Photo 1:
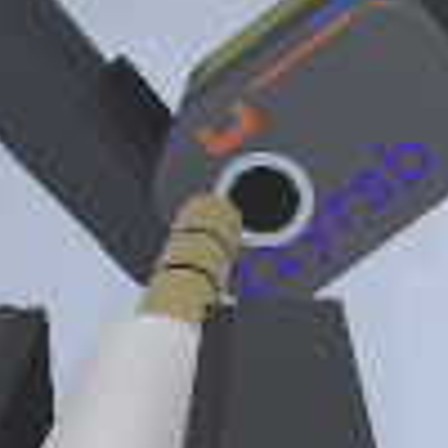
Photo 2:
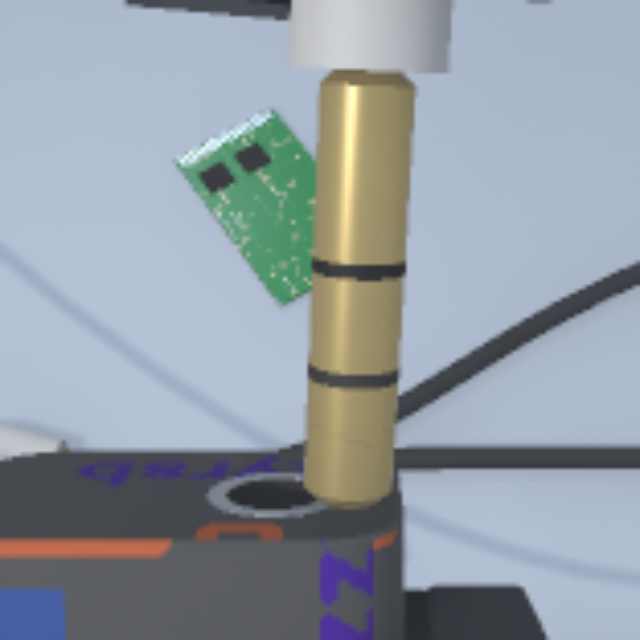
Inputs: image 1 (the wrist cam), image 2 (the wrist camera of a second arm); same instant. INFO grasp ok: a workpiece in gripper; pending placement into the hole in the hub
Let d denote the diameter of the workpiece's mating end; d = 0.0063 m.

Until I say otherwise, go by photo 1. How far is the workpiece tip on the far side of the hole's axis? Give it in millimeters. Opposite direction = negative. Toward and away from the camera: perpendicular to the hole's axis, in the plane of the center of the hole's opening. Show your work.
Photo 1: tip at (211, 221), hole at (263, 200)
Photo 2: tip at (347, 497), hole at (274, 494)
Let g be the gap along the axis, d the offset away from photo 1's camera, and s the offset to the right in photo 1
s ≈ -4.7 mm
In photo 1 it looks 2.6 mm out along the axis: 0.37 g + 0.93 d + 0.05 s = 2.6
In photo 2 it looks -0.3 mm out along the axis: 0.95 g + 0.2 d + 0.26 s = -0.3
Solving: g = 0.4 mm, d = 2.9 mm
So: 2.9
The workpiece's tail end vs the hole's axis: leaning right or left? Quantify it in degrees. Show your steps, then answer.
Tip at (211, 221)
30 mm back along its center line: (153, 379)
If it were straight, that would be at (177, 380)
The difference has a component of 24.2 px left
At about 13.51 px/mm, that's 24.2 / 13.51 = 1.8 mm
Its tail end leans asin(1.8 / 30) = 3° that way, so its tip points right
So: 3° left
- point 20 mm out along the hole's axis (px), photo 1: (253, 292)
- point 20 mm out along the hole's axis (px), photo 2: (271, 221)
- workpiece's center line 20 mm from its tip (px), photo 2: (360, 220)
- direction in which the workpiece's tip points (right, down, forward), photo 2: [-0.05, 0.97, 0.24]
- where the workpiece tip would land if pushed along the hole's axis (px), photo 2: (347, 500)
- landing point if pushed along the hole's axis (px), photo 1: (211, 220)
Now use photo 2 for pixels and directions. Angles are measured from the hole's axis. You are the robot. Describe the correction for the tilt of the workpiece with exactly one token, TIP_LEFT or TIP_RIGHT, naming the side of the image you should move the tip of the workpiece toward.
TIP_RIGHT
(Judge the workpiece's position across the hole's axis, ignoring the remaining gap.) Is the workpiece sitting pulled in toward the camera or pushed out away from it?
Pulled in toward the camera, 1.7 mm.
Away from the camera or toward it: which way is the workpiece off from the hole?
toward
